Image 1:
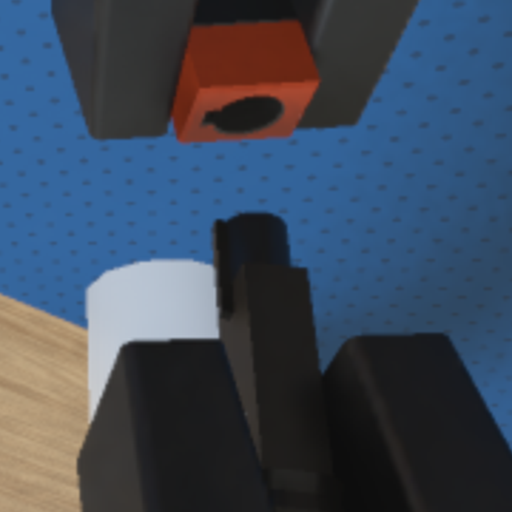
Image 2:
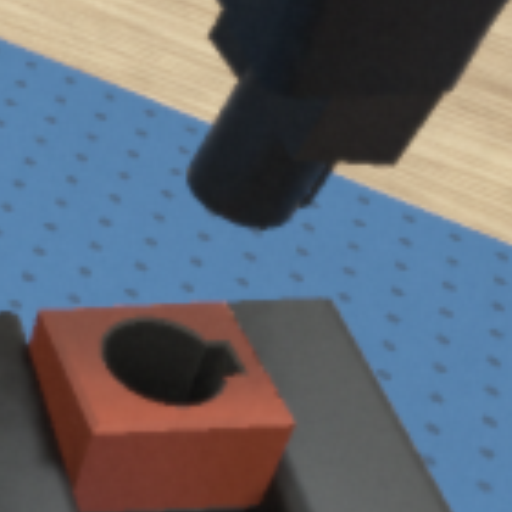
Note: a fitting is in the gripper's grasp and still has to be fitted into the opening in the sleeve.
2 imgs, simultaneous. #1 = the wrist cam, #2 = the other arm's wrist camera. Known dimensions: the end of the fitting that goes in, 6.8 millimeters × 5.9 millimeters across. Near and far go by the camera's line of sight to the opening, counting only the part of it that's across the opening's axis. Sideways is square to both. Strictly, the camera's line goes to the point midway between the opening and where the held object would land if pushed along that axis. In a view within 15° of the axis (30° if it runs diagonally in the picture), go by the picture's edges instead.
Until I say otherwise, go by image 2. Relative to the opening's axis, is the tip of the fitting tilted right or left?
left

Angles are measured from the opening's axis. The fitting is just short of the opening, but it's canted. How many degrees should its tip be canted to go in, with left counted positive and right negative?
-8°

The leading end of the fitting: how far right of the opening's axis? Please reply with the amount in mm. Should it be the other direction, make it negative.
0.6

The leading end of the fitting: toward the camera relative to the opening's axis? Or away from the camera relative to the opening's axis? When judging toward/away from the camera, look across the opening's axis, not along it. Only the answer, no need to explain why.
away

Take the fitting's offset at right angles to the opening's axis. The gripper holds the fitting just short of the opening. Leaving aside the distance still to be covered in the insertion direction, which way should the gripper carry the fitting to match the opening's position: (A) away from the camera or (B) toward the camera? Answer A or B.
B

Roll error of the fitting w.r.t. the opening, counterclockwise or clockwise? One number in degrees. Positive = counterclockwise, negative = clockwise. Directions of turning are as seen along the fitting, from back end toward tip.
1
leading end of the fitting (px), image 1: x=254, y=226
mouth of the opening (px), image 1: x=247, y=115
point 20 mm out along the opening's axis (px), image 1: x=303, y=290
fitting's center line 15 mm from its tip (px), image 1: x=268, y=367
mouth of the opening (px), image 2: x=163, y=360
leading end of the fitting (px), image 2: x=237, y=194
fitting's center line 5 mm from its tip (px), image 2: x=278, y=128
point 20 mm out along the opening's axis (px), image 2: x=257, y=107
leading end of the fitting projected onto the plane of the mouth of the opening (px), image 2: x=183, y=336
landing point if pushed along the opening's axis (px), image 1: x=223, y=127
